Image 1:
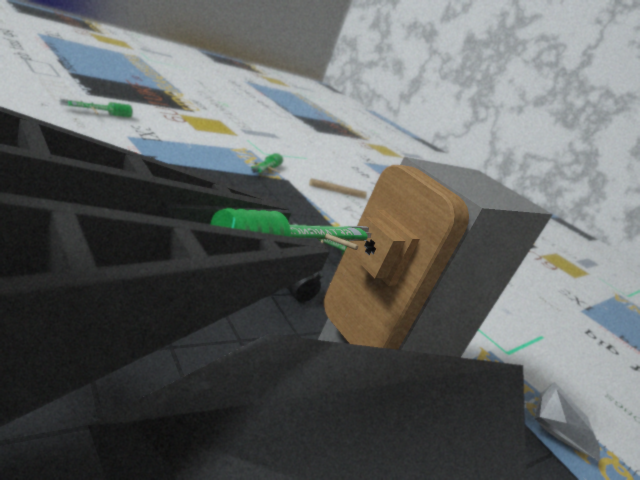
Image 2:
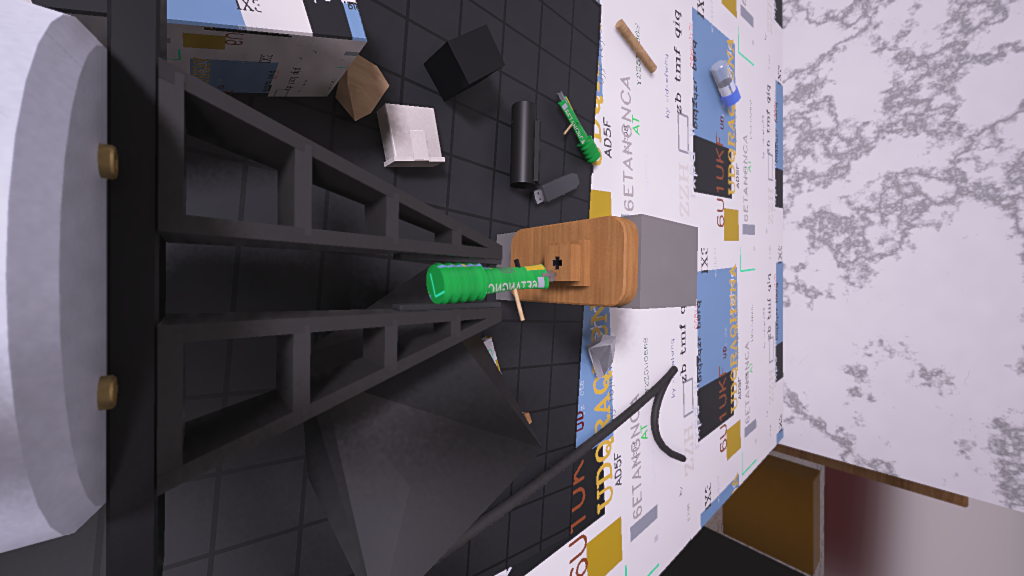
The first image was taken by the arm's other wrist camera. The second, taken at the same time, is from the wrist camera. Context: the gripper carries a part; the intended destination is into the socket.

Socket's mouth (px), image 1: x=370, y=247
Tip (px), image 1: x=366, y=233
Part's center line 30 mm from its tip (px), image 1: x=290, y=232
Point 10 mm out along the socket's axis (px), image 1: x=347, y=247
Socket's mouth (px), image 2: x=557, y=262
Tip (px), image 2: x=552, y=275
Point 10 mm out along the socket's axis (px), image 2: x=539, y=261
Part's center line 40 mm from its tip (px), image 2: x=464, y=282
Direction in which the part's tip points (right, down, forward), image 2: [0.73, -0.07, 0.68]
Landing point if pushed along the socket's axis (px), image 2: x=573, y=276
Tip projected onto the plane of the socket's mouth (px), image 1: x=391, y=234
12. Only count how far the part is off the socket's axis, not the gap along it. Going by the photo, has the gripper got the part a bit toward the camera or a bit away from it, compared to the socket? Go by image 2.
A bit toward the camera, 9.0 mm.
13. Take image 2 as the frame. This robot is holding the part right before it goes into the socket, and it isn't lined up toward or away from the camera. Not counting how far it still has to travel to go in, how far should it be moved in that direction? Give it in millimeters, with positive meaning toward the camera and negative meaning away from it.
-9.0 mm
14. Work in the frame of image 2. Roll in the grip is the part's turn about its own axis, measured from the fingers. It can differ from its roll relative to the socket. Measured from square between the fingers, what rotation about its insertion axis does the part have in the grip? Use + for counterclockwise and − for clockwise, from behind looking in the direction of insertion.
18°
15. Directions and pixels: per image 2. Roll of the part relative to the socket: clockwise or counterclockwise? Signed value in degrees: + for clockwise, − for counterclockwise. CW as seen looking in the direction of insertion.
-18
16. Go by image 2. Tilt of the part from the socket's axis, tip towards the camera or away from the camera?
Away
